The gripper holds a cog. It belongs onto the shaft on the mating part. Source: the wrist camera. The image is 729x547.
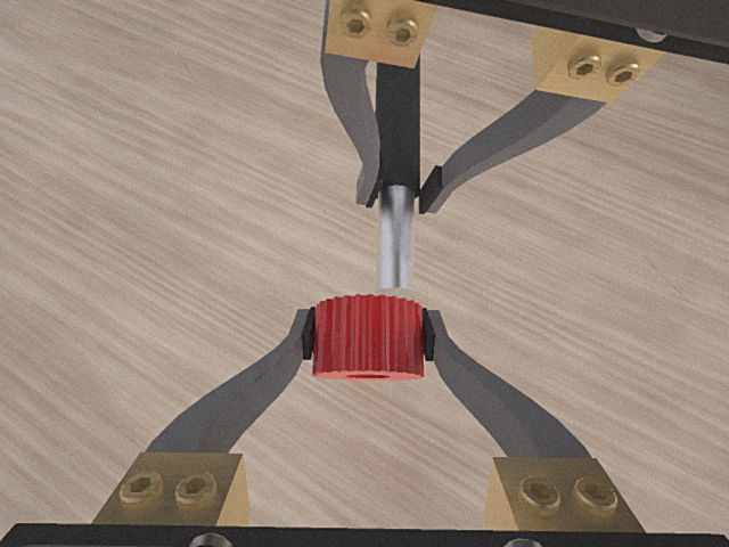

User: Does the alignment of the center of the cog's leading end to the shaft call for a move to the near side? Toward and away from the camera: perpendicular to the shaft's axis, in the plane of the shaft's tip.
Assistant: no
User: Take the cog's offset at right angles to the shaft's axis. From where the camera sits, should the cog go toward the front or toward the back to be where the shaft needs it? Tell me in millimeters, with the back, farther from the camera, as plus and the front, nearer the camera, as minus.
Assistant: +6 mm
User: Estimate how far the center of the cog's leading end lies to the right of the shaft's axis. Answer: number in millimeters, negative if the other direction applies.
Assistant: -8
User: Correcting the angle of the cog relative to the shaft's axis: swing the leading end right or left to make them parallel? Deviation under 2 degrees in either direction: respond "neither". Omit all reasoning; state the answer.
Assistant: neither
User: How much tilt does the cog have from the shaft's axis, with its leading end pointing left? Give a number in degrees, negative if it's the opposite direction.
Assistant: 1.5
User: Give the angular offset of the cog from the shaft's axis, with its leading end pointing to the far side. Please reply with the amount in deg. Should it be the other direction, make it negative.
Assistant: 2.7
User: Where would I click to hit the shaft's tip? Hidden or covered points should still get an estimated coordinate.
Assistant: (394, 292)
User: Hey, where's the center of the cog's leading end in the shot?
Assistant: (368, 308)
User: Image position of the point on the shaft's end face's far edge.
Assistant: (394, 296)
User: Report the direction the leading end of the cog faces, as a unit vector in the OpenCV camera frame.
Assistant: [0.01, -0.95, 0.33]
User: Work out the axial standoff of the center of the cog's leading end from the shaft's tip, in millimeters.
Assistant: 7 mm
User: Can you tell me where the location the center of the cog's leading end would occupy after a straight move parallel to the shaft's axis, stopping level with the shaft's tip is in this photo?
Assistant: (369, 287)
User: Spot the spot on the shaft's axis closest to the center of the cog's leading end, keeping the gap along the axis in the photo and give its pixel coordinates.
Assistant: (394, 313)
